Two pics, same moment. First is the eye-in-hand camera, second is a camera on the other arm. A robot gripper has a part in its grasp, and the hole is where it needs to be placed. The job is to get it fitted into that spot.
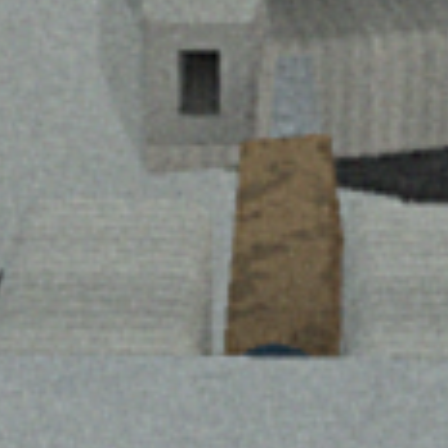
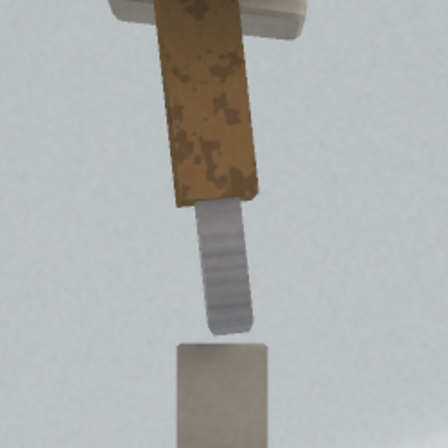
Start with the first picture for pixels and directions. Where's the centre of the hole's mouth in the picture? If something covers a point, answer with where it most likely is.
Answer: (198, 82)
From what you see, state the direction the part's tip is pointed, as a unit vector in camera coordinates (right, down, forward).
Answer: [0.03, -0.49, 0.87]
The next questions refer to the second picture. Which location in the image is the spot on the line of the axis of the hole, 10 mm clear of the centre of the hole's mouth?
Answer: (222, 235)
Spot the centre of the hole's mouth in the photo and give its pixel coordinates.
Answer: (222, 342)
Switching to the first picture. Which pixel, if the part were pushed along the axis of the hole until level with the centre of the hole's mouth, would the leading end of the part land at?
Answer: (298, 72)
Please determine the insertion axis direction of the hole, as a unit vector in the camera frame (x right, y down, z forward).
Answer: [0.03, -0.40, 0.92]
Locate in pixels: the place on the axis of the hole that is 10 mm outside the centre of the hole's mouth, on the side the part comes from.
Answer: (186, 159)
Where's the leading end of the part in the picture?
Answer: (298, 77)
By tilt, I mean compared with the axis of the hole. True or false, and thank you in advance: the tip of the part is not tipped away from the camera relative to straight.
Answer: True
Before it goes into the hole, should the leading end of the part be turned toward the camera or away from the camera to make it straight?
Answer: away
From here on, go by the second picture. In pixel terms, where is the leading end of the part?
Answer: (231, 334)
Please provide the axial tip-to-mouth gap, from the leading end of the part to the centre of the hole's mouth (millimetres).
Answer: 0.8 mm
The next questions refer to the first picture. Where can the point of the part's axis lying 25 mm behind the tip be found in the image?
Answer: (285, 339)
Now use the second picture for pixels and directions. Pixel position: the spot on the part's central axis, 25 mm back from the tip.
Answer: (200, 49)
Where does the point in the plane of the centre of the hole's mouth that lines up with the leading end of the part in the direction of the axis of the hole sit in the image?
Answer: (231, 342)
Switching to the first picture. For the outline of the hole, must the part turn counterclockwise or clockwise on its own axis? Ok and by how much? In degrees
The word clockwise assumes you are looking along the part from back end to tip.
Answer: Clockwise, 7 deg
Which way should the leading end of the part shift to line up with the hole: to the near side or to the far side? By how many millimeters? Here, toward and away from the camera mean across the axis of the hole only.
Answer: Far side, 1.3 mm
